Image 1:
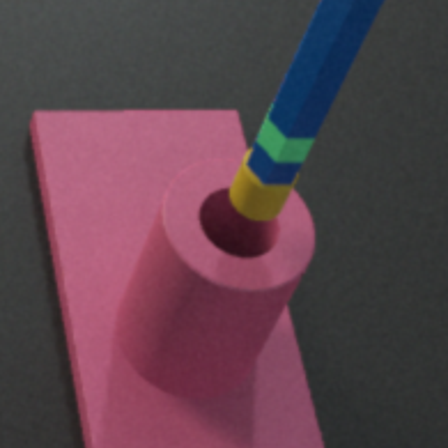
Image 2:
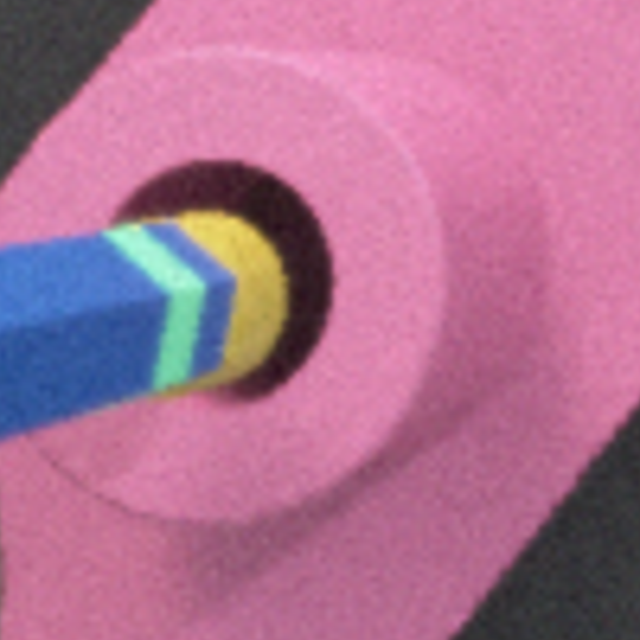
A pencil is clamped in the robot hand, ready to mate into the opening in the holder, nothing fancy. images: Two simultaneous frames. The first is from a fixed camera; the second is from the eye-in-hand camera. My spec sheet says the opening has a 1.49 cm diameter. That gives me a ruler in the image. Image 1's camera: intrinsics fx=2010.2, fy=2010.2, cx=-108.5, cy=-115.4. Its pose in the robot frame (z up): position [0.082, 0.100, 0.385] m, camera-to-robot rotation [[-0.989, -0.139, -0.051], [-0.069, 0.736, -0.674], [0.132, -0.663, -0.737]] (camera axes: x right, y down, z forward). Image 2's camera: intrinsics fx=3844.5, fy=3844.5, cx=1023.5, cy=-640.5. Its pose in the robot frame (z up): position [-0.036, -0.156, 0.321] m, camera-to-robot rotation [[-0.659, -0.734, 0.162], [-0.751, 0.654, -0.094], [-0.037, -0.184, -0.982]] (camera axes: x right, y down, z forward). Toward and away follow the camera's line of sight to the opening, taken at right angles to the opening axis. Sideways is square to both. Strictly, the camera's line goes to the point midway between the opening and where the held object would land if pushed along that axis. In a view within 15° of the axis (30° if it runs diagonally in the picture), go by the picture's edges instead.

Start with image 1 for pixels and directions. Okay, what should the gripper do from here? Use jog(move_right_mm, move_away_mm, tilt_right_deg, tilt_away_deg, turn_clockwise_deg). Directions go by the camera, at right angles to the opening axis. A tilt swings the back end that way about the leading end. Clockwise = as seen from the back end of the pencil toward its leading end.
jog(-0.8, -1.1, 0, 0, 0)
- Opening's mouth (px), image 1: (239, 222)
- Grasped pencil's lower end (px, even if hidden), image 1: (255, 200)
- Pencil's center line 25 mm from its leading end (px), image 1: (294, 119)
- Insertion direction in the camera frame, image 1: [-0.13, 0.66, 0.74]
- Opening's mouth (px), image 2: (211, 285)
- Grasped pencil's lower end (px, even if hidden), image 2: (206, 298)
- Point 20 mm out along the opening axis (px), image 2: (122, 304)
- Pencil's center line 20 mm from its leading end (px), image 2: (112, 320)
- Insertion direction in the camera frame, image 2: [0.04, 0.18, 0.98]
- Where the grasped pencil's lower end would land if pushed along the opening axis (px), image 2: (233, 292)
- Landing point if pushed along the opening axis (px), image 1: (245, 220)
